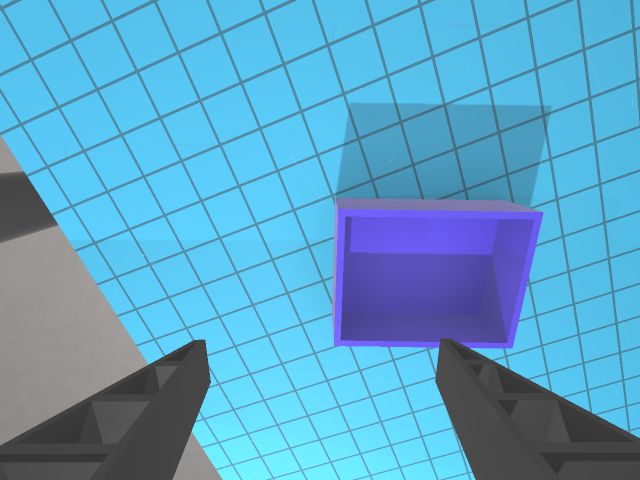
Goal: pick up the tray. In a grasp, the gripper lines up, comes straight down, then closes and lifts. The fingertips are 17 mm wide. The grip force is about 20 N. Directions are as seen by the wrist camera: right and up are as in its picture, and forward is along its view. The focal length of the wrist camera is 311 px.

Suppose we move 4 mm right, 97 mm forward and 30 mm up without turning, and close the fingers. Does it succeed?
Yes
